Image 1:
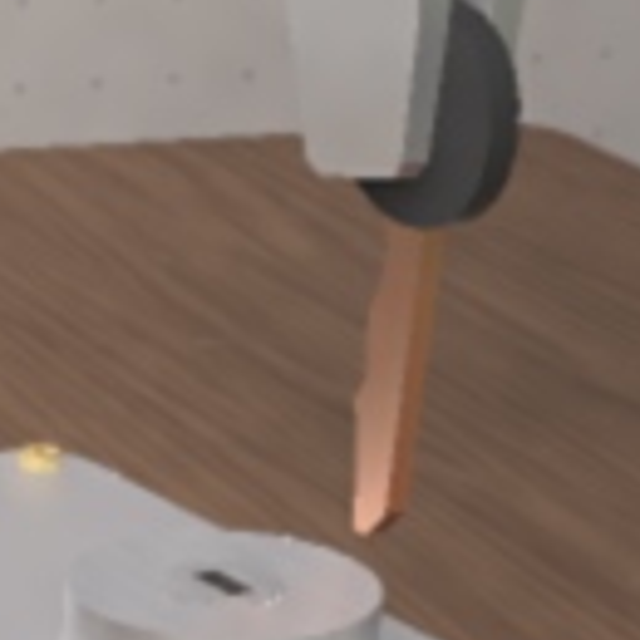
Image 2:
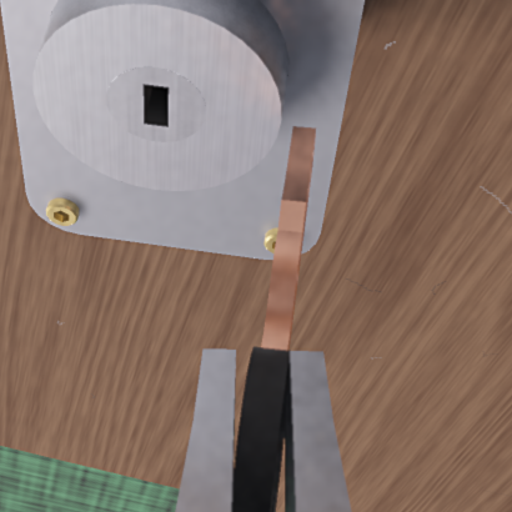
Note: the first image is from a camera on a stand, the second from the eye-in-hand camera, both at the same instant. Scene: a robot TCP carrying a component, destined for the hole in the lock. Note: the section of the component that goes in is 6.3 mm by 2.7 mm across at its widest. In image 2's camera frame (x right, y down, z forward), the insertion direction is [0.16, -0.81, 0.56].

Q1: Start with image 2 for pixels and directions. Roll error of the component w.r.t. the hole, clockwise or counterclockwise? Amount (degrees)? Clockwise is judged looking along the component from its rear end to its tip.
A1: counterclockwise, 4 degrees
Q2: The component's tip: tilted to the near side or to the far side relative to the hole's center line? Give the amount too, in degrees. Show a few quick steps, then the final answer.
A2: If it were straight, the component would be seen about 45° from end-on
It's seen about 50° from end-on
Its rear end leans 50 - 45 = 5° to the far side, so its tip points to the near side
Answer: near side, 5 degrees
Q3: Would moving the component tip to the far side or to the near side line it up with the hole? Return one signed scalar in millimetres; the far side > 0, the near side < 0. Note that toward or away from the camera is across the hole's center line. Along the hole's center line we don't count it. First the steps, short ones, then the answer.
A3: Image 2: tip at [304, 132], hole at [156, 105]
Image 1: tip at [369, 529], hole at [223, 583]
Let g be the gap along the axis, d the offset away from image 2's camera, and s the offset to the right in image 2
s ≈ 18.1 mm
In image 2 it looks -1.2 mm out along the axis: 0.71 g + 0.7 d - 0.06 s = -1.2
In image 1 it looks 6.1 mm out along the axis: 0.94 g - 0.29 d + 0.18 s = 6.1
Solving: g = 2.3 mm, d = -2.5 mm
Answer: 2.5
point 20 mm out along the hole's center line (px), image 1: [235, 380]
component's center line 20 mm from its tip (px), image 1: [396, 335]
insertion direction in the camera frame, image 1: [-0.04, 0.89, 0.45]
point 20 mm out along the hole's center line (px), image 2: [126, 231]
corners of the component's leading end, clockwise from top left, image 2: [293, 126], [316, 128], [315, 138], [292, 136]
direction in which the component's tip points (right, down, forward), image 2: [0.16, -0.86, 0.49]
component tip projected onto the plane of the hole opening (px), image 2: [306, 118]
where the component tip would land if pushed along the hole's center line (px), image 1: [368, 550]
